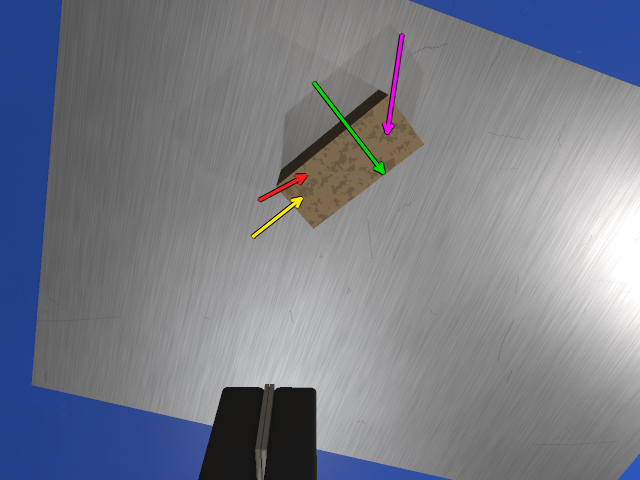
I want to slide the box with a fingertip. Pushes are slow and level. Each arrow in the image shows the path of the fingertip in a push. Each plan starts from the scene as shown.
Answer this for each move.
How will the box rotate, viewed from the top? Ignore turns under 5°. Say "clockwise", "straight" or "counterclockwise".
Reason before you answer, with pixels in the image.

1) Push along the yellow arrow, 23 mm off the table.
Center of mass: (346, 158)
Path: (253, 236) to (300, 198)
The line of the push goes through the center of mass.
That leaves almost no lever to turn it.
Answer: straight

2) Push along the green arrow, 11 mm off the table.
Center of mass: (346, 158)
Path: (314, 83) to (383, 172)
Looking along the push, its line passes 10 mm left of the center of mass.
Pushing on the left turns it clockwise.
Answer: clockwise

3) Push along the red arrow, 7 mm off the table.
Center of mass: (346, 158)
Path: (259, 199) to (305, 175)
The line of the push goes through the center of mass.
That leaves almost no lever to turn it.
Answer: straight
